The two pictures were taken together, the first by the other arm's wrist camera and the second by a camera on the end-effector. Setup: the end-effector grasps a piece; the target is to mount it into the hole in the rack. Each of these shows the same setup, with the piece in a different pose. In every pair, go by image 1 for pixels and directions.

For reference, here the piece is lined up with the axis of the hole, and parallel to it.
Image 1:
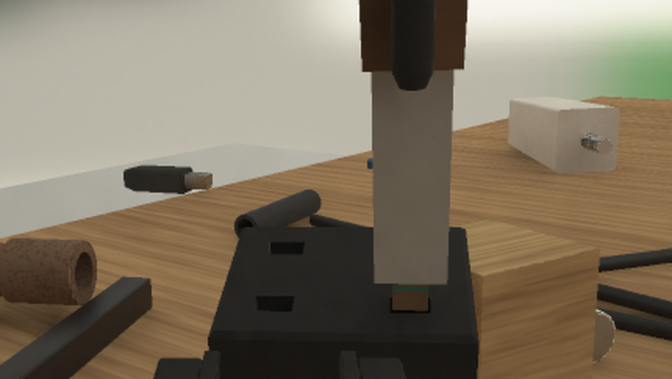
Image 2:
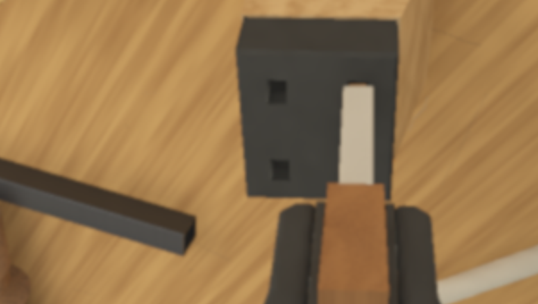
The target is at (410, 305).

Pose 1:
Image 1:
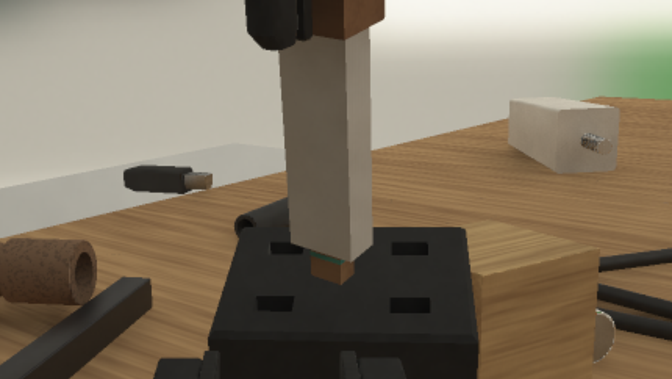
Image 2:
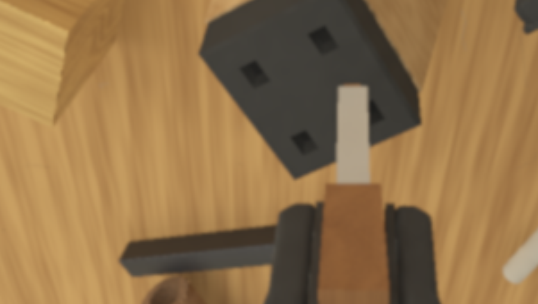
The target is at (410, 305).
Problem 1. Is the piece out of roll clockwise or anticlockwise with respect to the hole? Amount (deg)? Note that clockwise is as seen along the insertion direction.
30° clockwise

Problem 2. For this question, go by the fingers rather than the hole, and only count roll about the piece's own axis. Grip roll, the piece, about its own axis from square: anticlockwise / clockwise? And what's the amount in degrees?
0°

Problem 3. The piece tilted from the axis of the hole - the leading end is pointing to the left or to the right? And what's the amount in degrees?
0°

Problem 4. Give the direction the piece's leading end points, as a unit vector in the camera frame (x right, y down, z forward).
[0.06, 0.86, 0.51]

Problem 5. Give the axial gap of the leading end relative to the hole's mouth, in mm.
4.9

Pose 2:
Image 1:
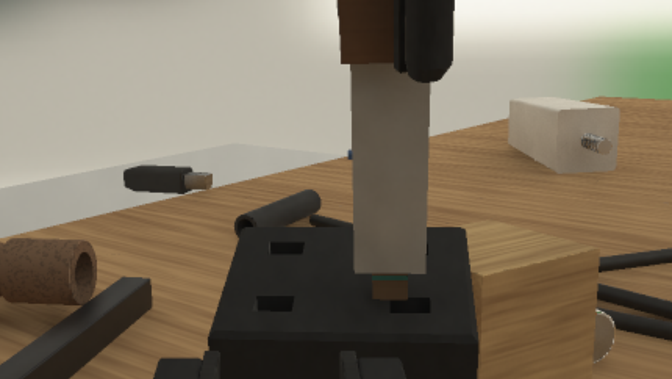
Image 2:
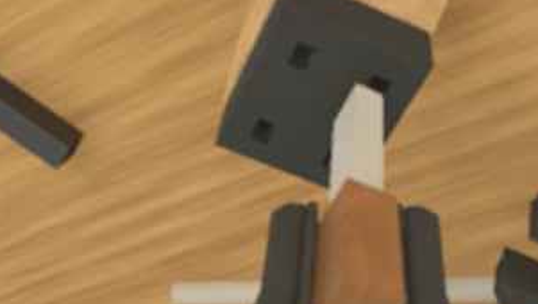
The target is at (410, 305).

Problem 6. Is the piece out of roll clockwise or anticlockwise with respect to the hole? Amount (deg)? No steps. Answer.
0°

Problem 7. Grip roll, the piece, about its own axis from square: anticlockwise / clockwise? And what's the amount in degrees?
25° clockwise

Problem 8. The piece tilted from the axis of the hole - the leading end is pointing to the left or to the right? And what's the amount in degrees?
0°

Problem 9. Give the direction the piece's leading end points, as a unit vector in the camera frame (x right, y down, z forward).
[0.06, 0.87, 0.49]

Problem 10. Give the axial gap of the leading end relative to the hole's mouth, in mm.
0.2
